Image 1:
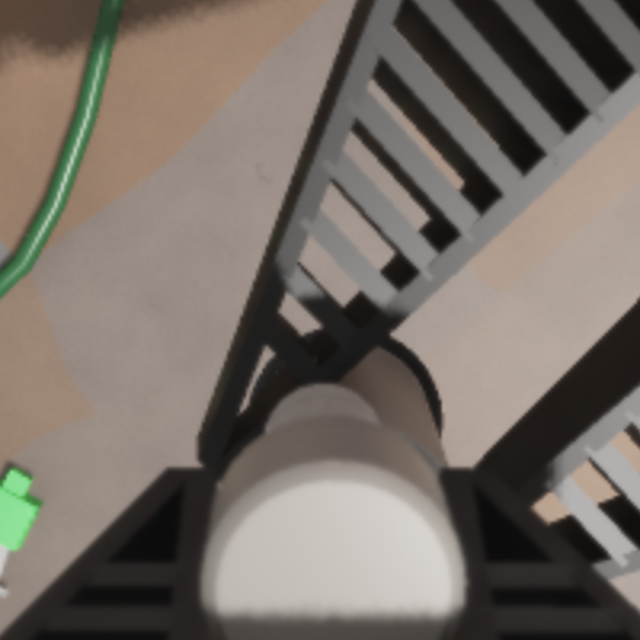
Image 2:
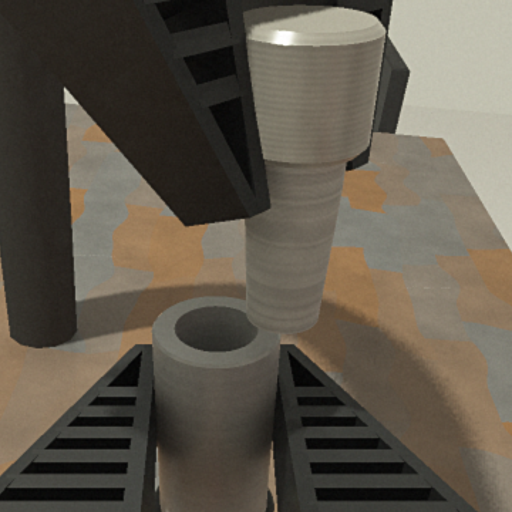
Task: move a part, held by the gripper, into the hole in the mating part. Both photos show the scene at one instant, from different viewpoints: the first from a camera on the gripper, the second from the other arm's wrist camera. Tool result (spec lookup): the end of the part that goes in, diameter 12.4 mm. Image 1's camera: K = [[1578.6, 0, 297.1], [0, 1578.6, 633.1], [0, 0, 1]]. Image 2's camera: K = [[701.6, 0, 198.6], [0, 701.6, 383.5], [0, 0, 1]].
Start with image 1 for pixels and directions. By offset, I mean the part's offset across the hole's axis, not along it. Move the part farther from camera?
Yes
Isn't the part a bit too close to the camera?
Yes
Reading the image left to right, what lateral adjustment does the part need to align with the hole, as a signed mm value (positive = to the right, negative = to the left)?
+2 mm
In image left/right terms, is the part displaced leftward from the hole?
Yes
